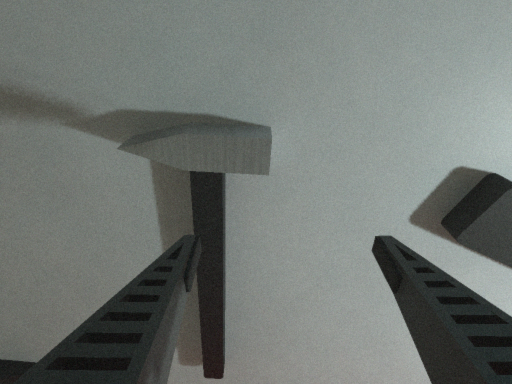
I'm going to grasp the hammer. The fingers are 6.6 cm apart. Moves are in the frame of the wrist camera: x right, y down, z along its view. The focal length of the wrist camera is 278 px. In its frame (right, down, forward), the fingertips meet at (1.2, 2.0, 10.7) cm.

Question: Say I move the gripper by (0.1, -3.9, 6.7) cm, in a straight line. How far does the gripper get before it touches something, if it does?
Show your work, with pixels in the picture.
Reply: Path of the gripper's tip: (286, 242) to (276, 161)
Height above the table: 7.9 cm to 0.1 cm
After 5.8 cm, a finger hits the hammer at (219, 169).
Answer: About 5.8 cm

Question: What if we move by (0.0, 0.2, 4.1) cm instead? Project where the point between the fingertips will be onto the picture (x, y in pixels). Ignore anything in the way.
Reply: (278, 232)

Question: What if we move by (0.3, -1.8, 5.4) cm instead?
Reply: (280, 194)
